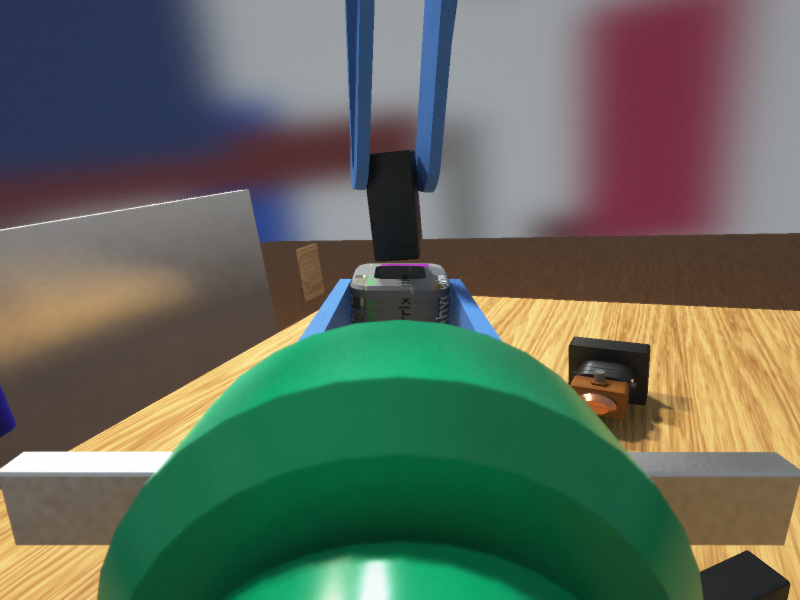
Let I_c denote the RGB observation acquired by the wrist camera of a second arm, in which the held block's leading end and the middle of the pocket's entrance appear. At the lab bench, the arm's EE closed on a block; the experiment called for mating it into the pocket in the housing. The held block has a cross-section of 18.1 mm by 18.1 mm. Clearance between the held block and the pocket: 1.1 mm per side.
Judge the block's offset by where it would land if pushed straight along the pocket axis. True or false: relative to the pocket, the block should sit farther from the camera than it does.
False
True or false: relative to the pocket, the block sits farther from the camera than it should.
True
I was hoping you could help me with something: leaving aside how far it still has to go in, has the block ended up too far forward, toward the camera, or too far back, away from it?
back
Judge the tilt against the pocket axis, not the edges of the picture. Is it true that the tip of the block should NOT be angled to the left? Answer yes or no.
no
